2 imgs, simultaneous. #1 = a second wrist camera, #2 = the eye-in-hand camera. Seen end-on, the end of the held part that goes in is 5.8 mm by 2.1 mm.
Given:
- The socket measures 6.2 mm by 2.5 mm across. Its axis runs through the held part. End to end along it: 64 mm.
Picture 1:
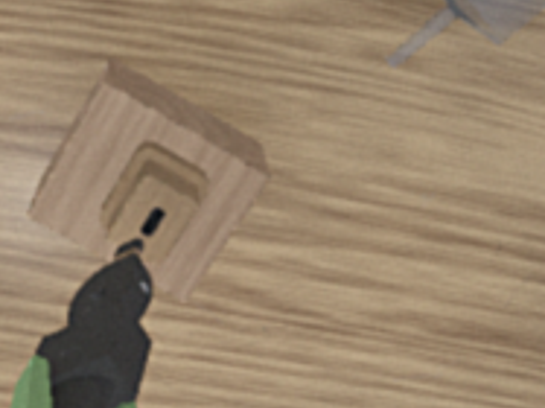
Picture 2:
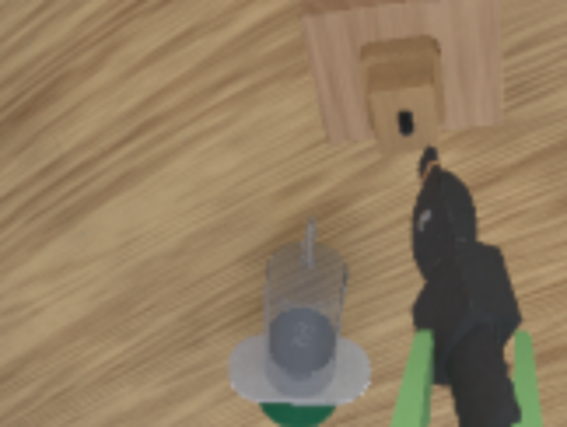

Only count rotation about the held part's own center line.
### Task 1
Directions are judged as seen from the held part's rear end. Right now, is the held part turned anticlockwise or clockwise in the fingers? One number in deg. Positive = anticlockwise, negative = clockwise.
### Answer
-29

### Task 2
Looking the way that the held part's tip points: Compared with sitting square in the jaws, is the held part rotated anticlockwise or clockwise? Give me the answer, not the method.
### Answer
Clockwise

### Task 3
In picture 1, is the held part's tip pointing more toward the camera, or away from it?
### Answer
Away

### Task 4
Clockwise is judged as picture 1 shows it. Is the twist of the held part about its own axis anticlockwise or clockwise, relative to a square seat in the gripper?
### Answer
Clockwise
